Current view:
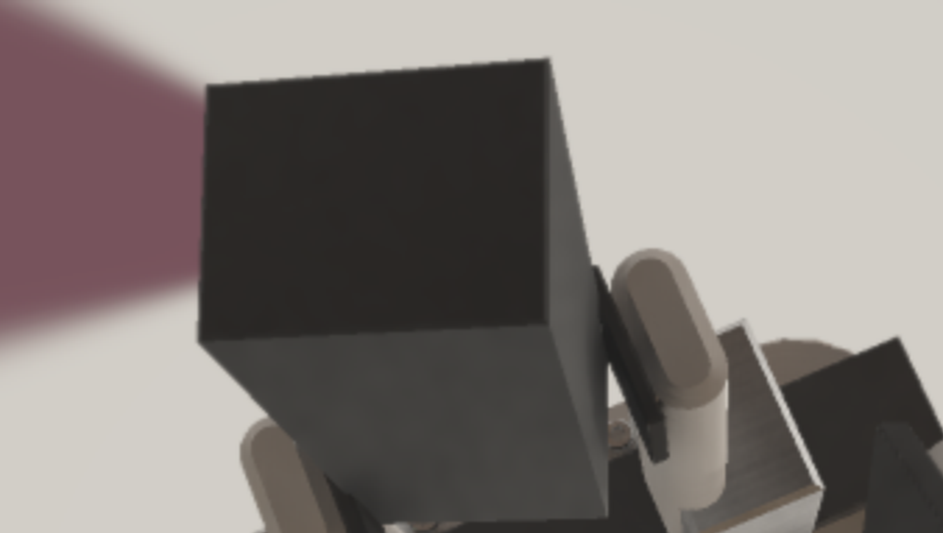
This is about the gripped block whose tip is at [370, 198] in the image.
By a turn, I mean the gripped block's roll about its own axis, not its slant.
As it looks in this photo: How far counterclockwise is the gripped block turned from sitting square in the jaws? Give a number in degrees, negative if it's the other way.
-22

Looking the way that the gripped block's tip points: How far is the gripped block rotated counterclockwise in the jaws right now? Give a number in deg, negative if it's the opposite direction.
22
